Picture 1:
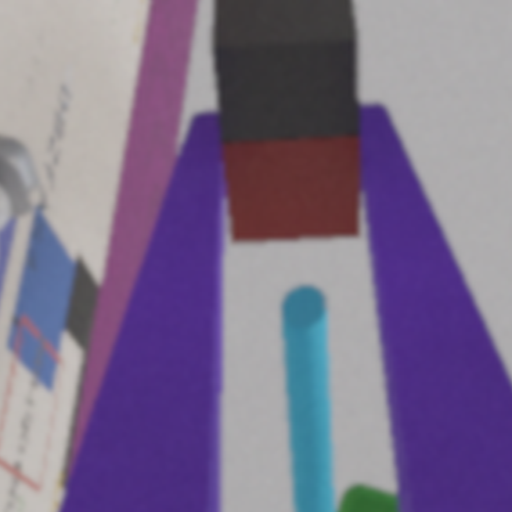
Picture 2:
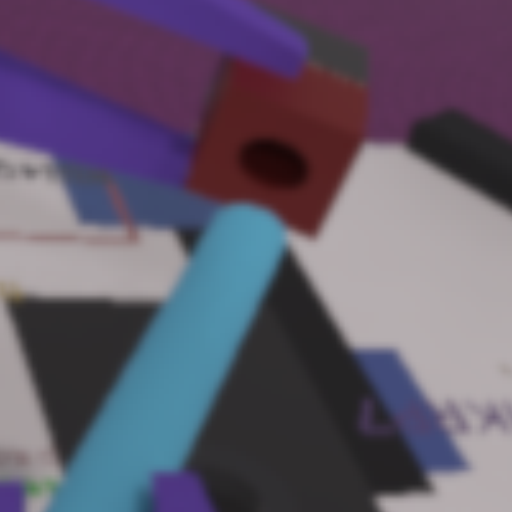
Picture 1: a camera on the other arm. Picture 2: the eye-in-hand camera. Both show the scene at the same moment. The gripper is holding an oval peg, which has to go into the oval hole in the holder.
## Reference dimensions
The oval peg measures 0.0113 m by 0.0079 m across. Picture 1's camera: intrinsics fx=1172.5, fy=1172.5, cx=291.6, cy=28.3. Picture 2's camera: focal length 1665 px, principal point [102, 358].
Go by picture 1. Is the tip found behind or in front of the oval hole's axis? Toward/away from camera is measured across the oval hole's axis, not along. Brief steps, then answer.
Picture 1: tip at [303, 306], oval hole at [292, 187]
Picture 2: tip at [249, 231], oval hole at [273, 164]
Let g be the gap along the axis, d the offset away from picture 1's camera, and s the offset to the right in picture 1
s ≈ 0.8 mm
In picture 1 it looks 20.2 mm out along the axis: 0.72 g - 0.7 d = 20.2
In picture 2 it looks -2.2 mm across the axis (right is positive): 0.96 d + 0.28 s = -2.2
Solving: g = 25.6 mm, d = -2.5 mm
Answer: In front
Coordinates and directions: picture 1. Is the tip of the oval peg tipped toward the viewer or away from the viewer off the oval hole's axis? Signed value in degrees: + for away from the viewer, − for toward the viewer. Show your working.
Tip at [303, 306]
30 mm back along its center line: [310, 433]
If it were straight, that would be at [308, 412]
The difference has a component of 22.1 px toward the viewer
At about 4.68 px/mm, that's 22.1 / 4.68 = 4.7 mm
Its tail end leans asin(4.7 / 30) = 9° that way, so its tip points away from the viewer
Answer: +9
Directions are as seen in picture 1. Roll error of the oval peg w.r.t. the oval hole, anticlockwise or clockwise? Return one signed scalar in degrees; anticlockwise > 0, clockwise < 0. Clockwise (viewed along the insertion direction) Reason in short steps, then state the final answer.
Across its tip, its midline runs from [280, 304] to [326, 307]
Matched to the oval hole, that would run from [280, 307] to [326, 304]
So it's rolled about 10° anticlockwise
Answer: +10
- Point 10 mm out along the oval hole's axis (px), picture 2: [269, 193]
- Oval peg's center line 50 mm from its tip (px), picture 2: [160, 400]
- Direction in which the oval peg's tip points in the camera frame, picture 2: [0.29, -0.47, 0.84]
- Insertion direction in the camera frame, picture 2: [0.14, -0.53, 0.83]
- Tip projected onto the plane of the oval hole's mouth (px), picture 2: [260, 154]
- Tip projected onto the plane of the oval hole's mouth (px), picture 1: [298, 198]
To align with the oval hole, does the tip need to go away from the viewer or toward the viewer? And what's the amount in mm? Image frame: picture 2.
Away, 1.4 mm
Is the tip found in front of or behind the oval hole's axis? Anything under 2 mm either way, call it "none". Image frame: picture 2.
none
